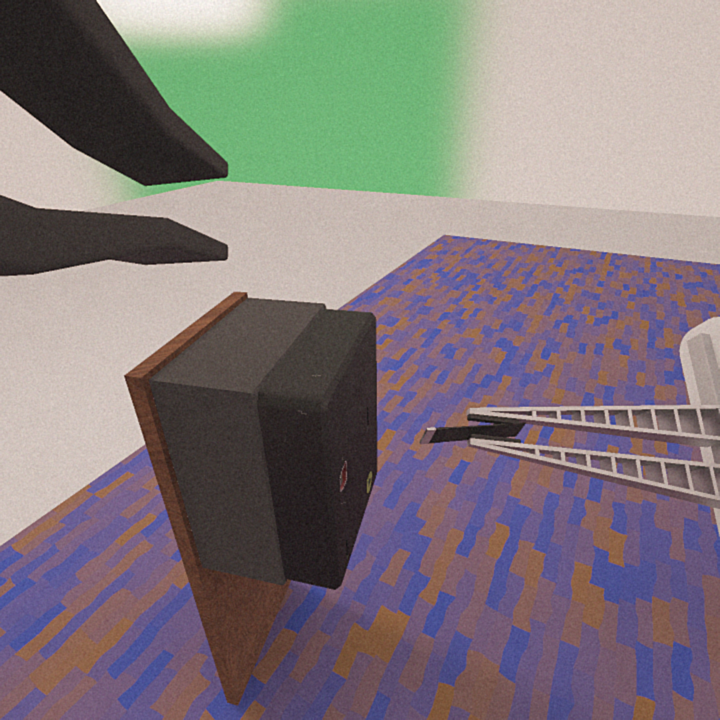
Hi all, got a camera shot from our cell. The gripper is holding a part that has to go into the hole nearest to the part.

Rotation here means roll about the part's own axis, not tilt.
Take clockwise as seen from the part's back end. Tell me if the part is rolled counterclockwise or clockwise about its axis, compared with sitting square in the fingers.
Clockwise
